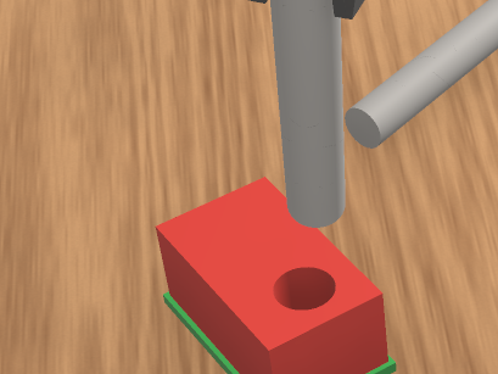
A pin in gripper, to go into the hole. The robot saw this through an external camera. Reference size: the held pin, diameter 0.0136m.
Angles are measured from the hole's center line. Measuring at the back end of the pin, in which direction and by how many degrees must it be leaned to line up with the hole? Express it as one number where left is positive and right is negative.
+2°

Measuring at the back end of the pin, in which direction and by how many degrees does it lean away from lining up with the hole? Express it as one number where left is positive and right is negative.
-2°

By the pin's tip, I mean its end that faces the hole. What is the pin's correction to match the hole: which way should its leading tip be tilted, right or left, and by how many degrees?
Right, 2 degrees

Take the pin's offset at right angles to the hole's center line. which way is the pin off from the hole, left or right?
right

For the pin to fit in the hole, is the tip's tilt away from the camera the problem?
Yes

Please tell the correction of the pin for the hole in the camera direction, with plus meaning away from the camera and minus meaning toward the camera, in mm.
+3.2 mm

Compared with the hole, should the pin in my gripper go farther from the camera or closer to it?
It should go farther from the camera.

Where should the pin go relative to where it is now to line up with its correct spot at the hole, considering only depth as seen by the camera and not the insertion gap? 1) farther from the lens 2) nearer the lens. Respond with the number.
1
